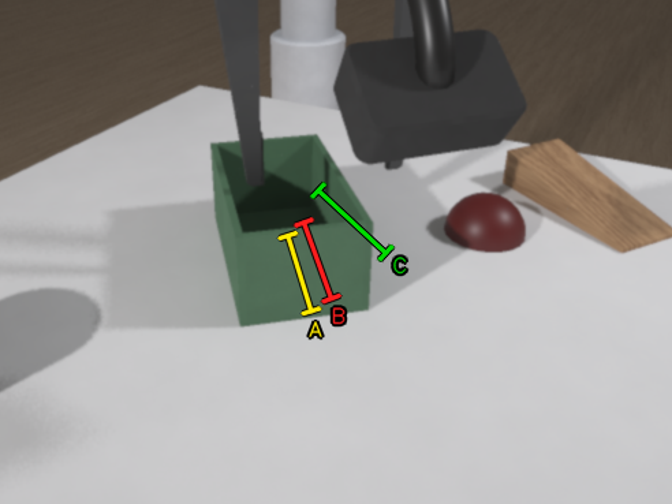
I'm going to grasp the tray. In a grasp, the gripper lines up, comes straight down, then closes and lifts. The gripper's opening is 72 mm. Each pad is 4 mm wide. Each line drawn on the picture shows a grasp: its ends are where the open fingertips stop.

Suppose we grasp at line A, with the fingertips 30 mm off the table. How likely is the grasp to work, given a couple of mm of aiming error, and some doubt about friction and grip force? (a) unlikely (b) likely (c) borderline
b
